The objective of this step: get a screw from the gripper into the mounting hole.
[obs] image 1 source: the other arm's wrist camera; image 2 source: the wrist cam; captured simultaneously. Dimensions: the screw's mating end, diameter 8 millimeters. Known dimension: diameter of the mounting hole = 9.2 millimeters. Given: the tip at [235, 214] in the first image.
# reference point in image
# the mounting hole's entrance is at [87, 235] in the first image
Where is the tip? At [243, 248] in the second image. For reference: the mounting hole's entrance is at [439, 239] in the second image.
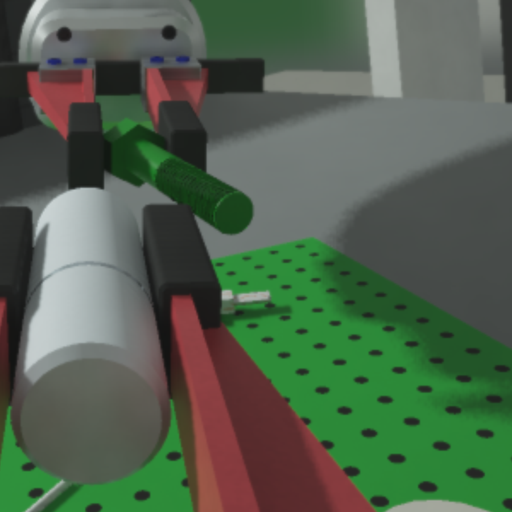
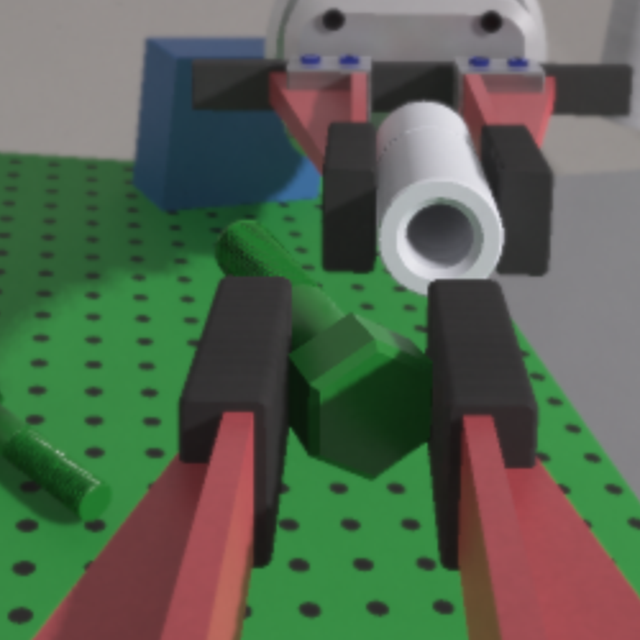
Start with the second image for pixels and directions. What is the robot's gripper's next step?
Swing the screw's rear end 20° left, pivoting on its tip. Move the screw 25.4 mm right. Then slide it straight in.
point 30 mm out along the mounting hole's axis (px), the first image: [86, 179]
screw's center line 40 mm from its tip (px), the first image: [140, 157]
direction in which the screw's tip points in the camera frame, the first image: [0.34, 0.20, -0.92]
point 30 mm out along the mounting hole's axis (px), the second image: [455, 323]
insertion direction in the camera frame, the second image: [0.01, -0.24, 0.97]
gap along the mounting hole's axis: 6.9 mm
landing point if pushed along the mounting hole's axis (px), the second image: [248, 231]
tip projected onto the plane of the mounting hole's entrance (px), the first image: [242, 229]
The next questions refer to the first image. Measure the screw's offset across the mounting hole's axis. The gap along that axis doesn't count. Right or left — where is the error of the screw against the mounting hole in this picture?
Right
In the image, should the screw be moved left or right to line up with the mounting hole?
Left
